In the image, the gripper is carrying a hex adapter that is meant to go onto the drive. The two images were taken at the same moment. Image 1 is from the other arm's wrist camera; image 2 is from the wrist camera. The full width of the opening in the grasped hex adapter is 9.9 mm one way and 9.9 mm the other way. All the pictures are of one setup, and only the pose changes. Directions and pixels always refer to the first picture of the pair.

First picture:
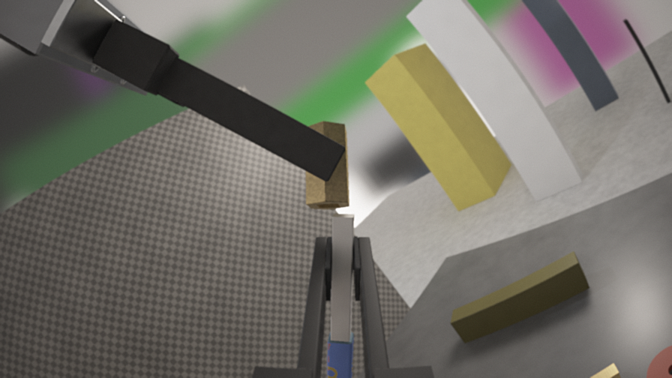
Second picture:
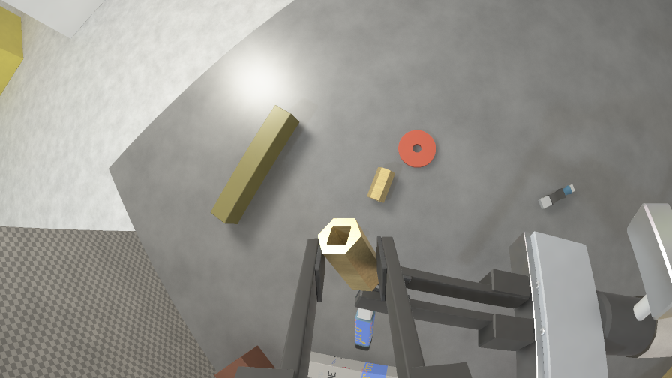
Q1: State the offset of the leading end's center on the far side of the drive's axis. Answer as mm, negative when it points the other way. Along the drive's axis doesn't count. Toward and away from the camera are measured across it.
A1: 0.6

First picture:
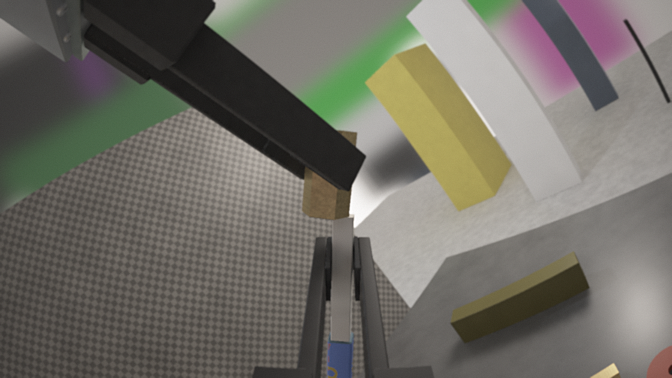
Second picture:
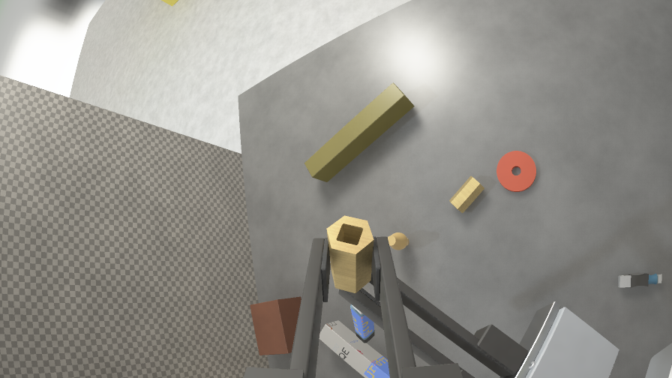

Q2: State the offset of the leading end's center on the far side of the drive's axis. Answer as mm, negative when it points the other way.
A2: -3.5

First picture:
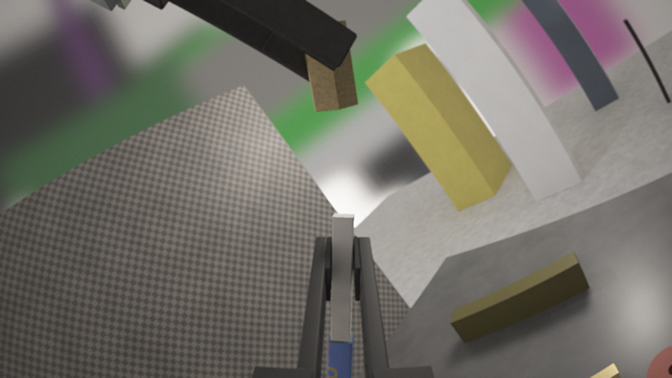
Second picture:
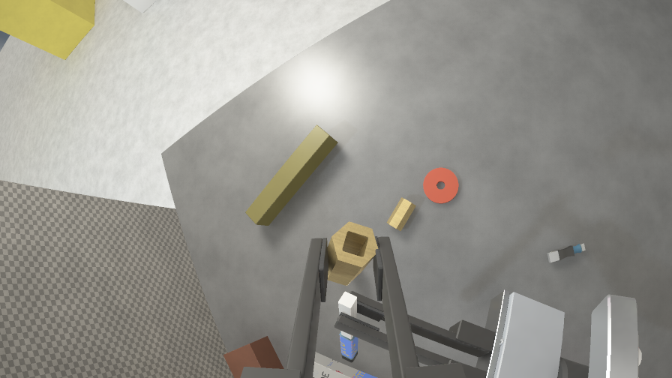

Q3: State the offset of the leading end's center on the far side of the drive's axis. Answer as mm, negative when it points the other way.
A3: 0.9
